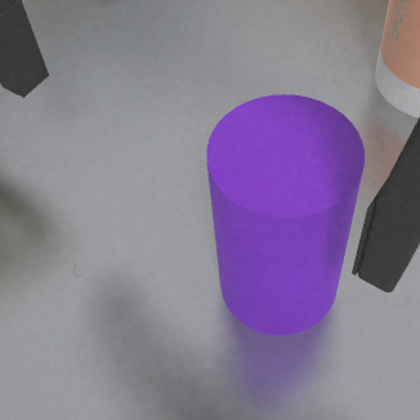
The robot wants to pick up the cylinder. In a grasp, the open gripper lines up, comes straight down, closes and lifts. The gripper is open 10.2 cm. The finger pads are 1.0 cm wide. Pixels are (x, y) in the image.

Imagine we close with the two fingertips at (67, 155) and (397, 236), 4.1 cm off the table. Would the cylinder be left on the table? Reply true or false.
false
